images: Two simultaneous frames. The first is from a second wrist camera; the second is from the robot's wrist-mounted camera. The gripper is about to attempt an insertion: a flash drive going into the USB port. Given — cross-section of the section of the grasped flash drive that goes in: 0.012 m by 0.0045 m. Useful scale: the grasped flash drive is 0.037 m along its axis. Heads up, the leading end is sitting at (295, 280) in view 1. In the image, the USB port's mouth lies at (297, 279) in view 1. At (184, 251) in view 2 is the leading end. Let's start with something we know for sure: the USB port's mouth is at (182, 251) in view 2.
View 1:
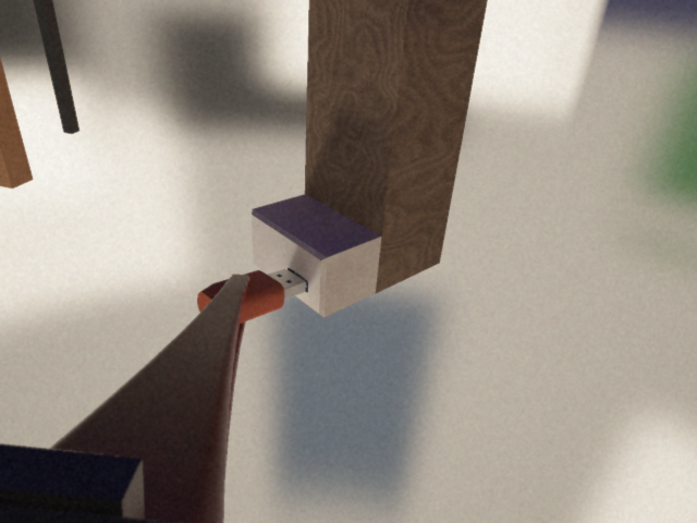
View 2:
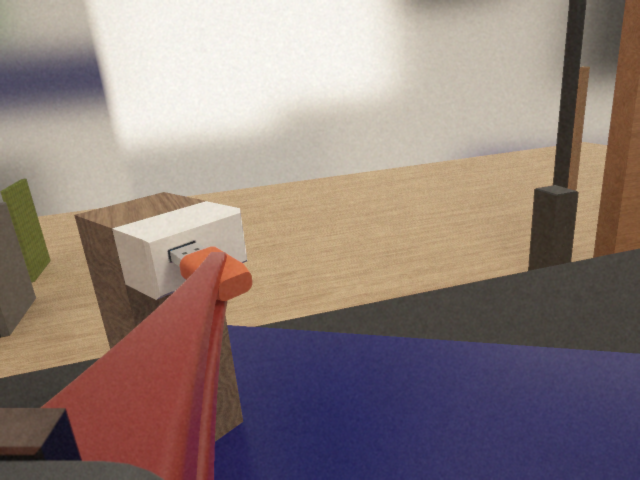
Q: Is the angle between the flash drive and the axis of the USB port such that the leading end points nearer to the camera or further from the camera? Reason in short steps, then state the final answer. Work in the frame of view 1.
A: Leading end at (295, 280)
20 mm back along its center line: (251, 294)
If it were straight, that would be at (248, 298)
The difference has a component of 3.5 px nearer to the camera
At about 1.25 px/mm, that's 3.5 / 1.25 = 2.8 mm
Its rear end leans asin(2.8 / 20) = 8° that way, so its leading end points further from the camera
=> Further
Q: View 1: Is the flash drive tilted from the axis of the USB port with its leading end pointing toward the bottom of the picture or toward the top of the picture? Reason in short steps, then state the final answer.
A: Leading end at (295, 280)
20 mm back along its center line: (251, 294)
If it were straight, that would be at (248, 298)
The difference has a component of 2.7 px toward the top of the picture
At about 2.9 px/mm, that's 2.7 / 2.9 = 0.9 mm
Its rear end leans asin(0.9 / 20) = 3° that way, so its leading end points toward the bottom of the picture
=> Down
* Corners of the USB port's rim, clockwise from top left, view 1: (287, 266), (308, 281), (308, 293), (287, 278)
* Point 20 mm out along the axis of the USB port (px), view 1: (251, 298)
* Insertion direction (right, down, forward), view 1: [0.74, -0.30, 0.60]
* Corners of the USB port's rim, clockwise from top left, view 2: (167, 250), (195, 240), (197, 252), (169, 262)
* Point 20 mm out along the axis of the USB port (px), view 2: (211, 261)
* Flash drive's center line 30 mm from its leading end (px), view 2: (225, 279)
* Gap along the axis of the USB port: 0.9 mm
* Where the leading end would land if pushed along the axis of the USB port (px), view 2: (183, 251)
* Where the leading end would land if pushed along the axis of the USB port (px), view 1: (297, 279)
